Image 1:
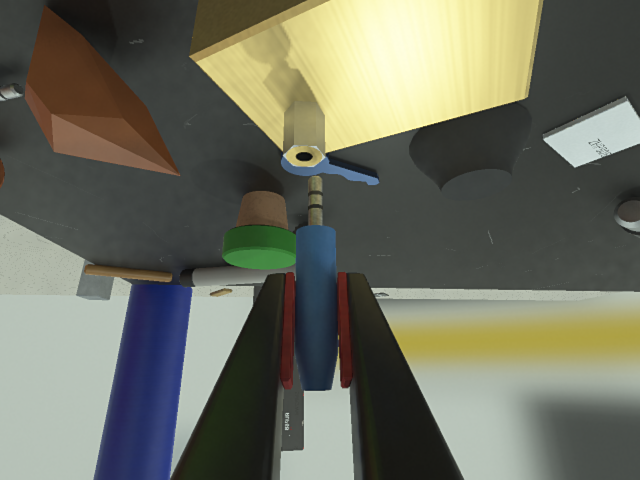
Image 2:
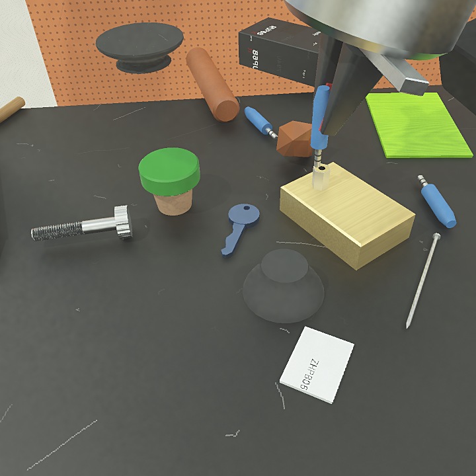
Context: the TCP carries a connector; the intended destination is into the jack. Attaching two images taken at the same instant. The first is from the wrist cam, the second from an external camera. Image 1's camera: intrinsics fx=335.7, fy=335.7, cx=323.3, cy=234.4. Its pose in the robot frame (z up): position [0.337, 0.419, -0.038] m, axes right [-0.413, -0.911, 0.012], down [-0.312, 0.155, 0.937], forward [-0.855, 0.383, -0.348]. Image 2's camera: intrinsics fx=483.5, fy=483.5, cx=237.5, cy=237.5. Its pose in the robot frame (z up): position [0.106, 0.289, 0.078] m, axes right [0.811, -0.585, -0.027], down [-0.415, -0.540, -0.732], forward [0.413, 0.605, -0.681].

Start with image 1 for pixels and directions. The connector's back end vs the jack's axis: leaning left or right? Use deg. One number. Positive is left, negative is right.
0
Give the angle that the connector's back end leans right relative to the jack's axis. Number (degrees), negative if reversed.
0
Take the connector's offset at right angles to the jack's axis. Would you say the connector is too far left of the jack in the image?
No
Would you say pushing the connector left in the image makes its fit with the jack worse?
No
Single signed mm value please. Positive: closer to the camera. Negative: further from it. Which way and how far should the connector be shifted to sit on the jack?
3.9
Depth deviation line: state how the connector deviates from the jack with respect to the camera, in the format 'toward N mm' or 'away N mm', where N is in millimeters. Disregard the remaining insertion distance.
away 3.9 mm
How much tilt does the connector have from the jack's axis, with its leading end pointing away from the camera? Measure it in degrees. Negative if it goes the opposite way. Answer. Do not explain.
-1
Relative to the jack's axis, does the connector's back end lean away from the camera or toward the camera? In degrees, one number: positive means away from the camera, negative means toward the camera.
1
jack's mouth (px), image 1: (304, 156)
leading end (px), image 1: (315, 178)
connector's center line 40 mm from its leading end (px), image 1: (316, 351)
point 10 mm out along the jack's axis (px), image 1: (303, 194)
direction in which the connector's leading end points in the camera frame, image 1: [-0.01, -0.94, 0.34]
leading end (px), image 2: (317, 166)
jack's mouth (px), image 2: (321, 168)
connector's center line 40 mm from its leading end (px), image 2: (322, 101)
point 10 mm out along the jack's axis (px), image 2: (323, 153)
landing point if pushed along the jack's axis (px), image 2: (316, 171)
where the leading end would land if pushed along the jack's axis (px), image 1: (315, 165)
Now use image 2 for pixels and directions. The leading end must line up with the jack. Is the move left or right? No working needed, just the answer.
right
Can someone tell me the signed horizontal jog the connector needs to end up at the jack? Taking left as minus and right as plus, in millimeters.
+2.8 mm
